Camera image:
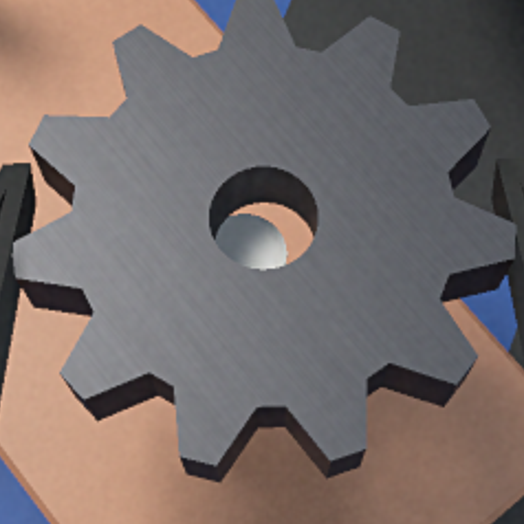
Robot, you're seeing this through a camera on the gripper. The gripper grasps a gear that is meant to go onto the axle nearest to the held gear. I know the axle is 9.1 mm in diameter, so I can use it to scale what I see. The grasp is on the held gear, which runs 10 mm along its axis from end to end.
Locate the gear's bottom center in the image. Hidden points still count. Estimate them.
[264, 250]
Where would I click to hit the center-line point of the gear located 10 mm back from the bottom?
[263, 218]
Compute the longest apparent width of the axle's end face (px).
85
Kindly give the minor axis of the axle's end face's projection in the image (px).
80
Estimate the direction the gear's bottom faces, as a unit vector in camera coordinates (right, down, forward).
[0.00, 0.33, 0.94]
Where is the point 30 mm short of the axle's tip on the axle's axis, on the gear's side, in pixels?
[244, 139]
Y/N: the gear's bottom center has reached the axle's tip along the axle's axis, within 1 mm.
Yes
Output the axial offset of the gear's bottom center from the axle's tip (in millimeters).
1
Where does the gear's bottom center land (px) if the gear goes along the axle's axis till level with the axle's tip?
[264, 253]
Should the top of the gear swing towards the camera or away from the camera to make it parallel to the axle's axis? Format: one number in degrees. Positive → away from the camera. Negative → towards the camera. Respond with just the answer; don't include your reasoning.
1
